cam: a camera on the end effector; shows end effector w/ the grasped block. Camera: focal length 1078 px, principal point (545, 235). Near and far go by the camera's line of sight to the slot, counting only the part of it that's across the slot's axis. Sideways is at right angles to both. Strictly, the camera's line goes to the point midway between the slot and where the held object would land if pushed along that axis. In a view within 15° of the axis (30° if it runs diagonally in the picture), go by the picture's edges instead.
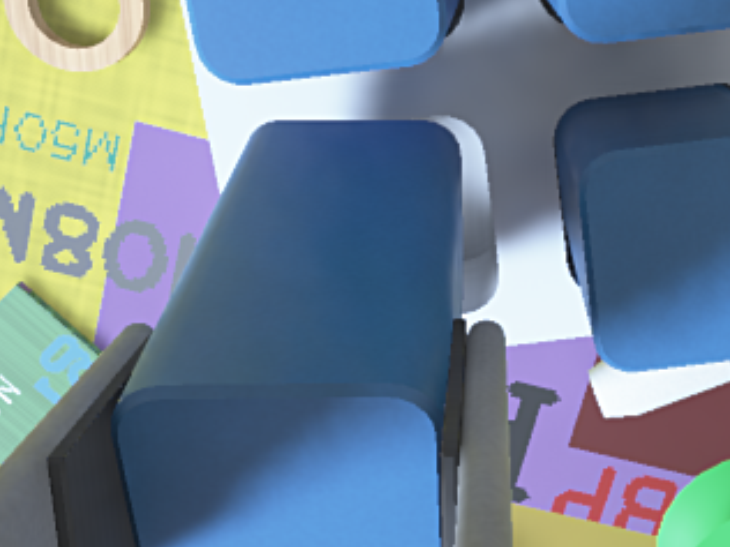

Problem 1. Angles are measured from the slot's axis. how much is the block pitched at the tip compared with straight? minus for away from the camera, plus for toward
+11.2°
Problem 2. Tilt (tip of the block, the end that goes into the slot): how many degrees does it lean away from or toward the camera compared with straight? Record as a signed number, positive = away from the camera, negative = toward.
-11.2°
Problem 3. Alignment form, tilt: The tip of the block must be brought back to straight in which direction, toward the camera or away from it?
The tip must be brought back 11.2° away from the camera.
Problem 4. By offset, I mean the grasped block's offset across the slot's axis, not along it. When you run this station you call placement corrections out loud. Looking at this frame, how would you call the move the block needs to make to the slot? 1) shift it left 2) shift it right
2
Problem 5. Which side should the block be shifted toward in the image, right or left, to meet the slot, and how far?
Right, 4.9 mm
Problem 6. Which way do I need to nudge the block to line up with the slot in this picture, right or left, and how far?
Right, 4.9 mm
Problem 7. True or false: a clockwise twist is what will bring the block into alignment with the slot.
False
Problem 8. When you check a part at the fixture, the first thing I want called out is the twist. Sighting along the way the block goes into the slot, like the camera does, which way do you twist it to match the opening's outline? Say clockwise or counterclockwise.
counterclockwise
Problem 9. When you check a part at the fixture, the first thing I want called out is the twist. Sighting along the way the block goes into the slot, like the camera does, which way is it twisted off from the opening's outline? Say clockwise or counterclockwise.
clockwise
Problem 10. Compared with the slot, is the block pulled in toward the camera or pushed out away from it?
Pulled in
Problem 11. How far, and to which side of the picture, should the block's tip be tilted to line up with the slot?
4.5° to the right
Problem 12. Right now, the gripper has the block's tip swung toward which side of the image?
Left
